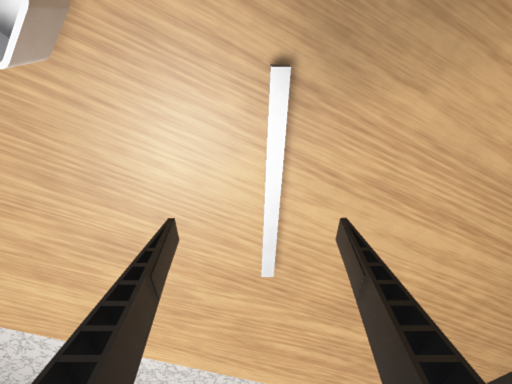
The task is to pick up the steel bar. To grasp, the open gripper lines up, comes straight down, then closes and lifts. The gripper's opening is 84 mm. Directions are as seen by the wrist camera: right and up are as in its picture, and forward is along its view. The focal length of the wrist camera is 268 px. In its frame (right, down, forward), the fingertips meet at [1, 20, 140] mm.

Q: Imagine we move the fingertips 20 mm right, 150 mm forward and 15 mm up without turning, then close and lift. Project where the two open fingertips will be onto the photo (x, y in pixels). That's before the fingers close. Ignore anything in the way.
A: [236, 196] and [313, 196]

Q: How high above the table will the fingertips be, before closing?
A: 10 mm

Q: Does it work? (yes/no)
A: yes

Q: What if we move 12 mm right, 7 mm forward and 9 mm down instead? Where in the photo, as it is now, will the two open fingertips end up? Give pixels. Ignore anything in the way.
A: [202, 244] and [354, 244]

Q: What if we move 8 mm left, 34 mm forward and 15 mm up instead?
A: [180, 199] and [309, 198]

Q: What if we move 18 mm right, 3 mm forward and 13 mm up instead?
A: [212, 204] and [368, 203]

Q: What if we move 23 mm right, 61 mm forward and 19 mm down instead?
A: [231, 243] and [343, 243]
